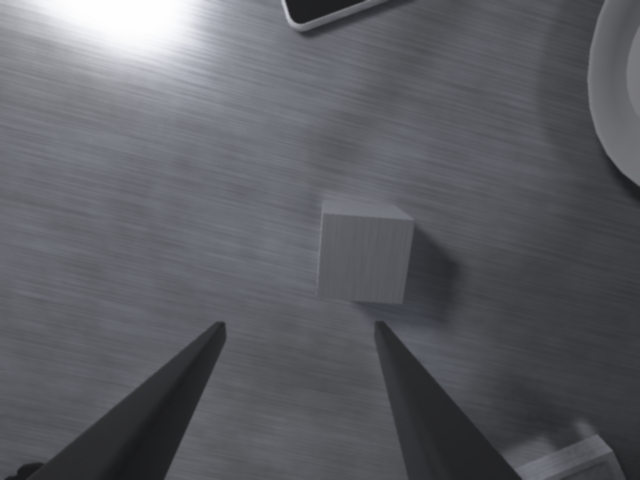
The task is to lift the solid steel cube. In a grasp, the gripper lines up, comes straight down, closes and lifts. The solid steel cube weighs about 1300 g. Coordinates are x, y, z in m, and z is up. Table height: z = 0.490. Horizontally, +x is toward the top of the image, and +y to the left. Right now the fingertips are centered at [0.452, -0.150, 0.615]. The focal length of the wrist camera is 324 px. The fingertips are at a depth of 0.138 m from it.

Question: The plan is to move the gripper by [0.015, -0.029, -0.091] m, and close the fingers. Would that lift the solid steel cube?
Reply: No

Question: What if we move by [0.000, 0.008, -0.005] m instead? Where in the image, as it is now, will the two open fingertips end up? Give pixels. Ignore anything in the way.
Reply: [211, 324] and [354, 323]

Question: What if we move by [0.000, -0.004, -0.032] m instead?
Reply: [251, 297] and [372, 296]

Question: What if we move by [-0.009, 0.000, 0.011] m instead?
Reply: [220, 363] and [377, 363]

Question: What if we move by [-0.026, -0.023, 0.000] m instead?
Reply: [280, 382] and [422, 382]
